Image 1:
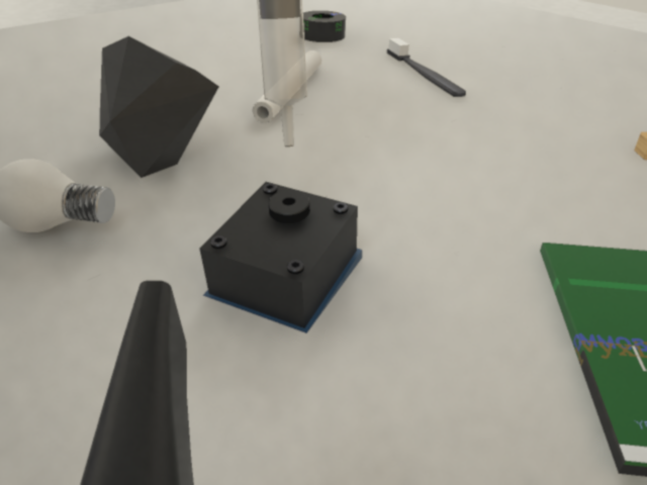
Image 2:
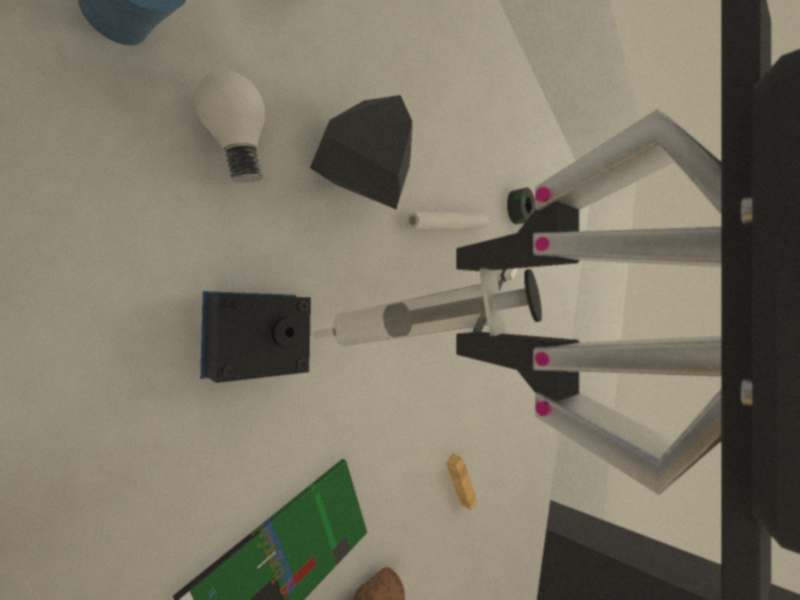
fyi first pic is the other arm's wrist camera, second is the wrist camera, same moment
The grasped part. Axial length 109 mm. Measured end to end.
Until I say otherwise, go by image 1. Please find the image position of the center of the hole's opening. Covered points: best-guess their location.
(288, 201)

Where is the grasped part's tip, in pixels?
(289, 146)

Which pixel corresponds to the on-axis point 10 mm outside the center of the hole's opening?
(287, 181)

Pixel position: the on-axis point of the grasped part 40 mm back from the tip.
(281, 37)

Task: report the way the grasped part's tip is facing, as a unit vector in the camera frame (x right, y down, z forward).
[0.05, 0.95, 0.32]

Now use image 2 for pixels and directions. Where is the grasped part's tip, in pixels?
(316, 334)

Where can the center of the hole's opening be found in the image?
(289, 332)

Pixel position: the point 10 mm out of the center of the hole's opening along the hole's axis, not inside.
(297, 333)

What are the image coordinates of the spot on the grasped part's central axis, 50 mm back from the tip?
(398, 319)

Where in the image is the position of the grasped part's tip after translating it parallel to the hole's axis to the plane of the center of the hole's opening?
(295, 331)

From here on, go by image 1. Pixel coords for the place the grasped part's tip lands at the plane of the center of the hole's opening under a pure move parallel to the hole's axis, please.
(292, 196)

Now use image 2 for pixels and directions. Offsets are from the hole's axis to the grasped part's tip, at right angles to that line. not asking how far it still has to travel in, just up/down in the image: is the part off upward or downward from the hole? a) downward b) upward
b

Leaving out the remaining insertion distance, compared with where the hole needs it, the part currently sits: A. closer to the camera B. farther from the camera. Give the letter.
B

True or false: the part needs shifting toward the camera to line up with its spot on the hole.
True

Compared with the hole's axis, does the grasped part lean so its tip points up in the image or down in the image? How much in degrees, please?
Down, 14 deg

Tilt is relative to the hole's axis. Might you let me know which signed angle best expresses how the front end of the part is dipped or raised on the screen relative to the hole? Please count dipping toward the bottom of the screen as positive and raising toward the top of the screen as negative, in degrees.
+14°

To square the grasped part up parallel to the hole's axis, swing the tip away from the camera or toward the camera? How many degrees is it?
Away, 17 deg

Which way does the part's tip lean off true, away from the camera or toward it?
Toward
